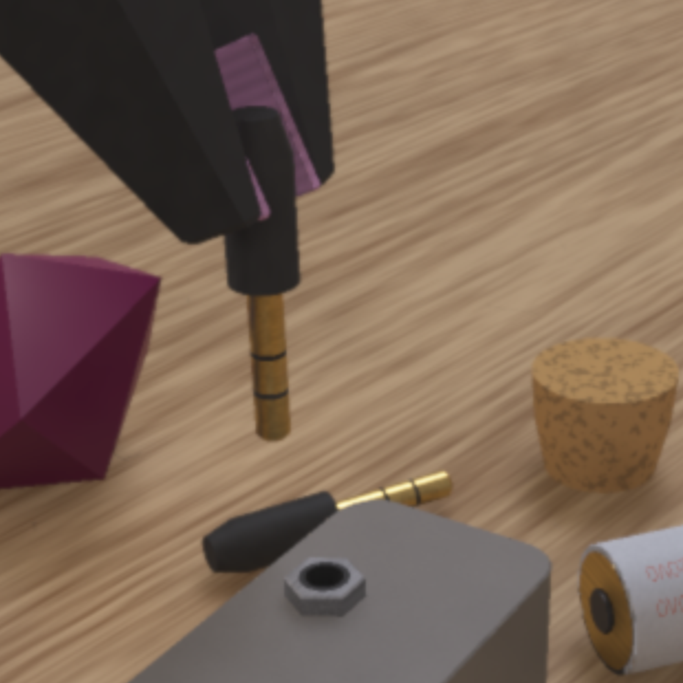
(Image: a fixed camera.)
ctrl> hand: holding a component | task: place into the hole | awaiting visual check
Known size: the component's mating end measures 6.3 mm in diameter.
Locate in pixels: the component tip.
[273, 436]
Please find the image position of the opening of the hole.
[324, 576]
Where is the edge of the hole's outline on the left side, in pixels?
[304, 577]
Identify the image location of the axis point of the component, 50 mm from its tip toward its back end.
[256, 168]
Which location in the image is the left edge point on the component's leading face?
[261, 436]
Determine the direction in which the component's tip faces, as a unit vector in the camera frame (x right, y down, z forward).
[0.01, 0.85, 0.52]
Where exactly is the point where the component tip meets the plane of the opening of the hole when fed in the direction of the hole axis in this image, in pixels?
[278, 509]
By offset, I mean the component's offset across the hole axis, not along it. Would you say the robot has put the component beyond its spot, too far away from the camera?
Yes
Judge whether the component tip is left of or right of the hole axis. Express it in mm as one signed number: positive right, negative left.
-7.5
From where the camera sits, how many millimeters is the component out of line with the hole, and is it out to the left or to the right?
7.5 mm, to the left
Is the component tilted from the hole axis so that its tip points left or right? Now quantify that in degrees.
left, 0.3°
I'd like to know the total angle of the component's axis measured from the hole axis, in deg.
0.4°
